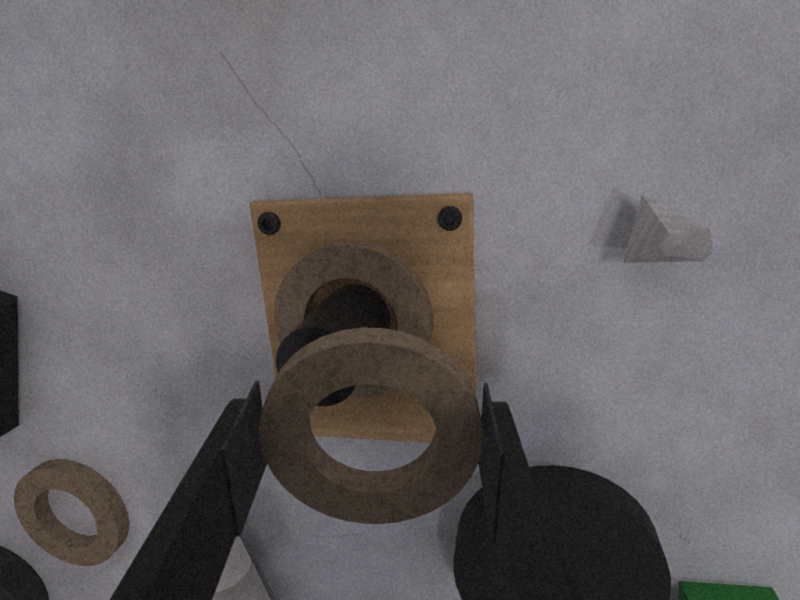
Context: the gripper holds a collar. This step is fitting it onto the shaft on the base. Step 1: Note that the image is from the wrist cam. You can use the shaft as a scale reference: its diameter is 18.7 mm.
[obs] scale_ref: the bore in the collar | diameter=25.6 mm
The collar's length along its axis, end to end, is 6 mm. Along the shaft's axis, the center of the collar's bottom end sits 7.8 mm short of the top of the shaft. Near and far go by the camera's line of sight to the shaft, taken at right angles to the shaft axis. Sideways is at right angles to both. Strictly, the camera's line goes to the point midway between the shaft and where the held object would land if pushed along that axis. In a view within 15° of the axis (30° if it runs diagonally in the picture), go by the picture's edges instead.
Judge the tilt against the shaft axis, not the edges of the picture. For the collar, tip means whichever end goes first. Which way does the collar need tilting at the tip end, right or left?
Right
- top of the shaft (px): [316, 368]
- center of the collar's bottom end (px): [372, 421]
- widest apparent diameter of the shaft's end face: 87 px
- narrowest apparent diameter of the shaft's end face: 74 px
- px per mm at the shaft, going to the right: 4.6
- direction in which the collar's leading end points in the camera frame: [0.02, -0.40, 0.91]
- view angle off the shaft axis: 33°
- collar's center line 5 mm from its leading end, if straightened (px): [366, 435]
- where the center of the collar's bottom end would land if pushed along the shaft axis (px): [381, 402]
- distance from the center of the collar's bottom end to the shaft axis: 15.9 mm
